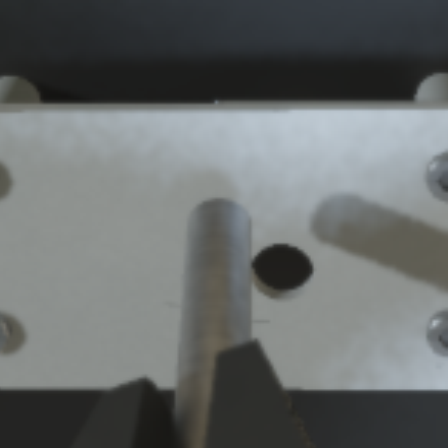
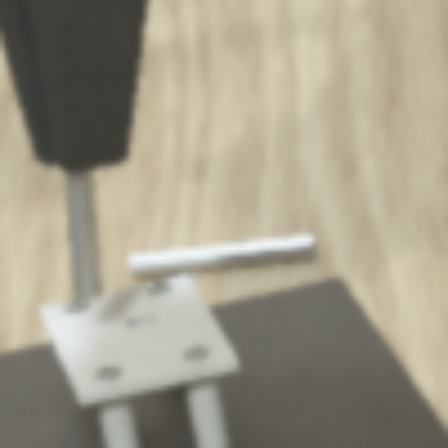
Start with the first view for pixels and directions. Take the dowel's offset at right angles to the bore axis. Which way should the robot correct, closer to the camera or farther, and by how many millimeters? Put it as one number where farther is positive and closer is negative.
+7.0 mm
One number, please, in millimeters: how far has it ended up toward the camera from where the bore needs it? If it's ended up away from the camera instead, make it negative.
+7.0 mm
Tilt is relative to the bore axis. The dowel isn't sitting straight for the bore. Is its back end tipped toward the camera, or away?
Away
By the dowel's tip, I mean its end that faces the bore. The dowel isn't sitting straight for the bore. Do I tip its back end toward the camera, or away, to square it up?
Toward
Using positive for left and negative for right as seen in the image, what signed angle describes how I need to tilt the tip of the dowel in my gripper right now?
-5°
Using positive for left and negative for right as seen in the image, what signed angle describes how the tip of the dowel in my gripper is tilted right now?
5°
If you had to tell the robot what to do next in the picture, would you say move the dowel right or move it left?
I'd say move it right.
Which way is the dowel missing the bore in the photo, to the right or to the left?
It's missing it to the left.
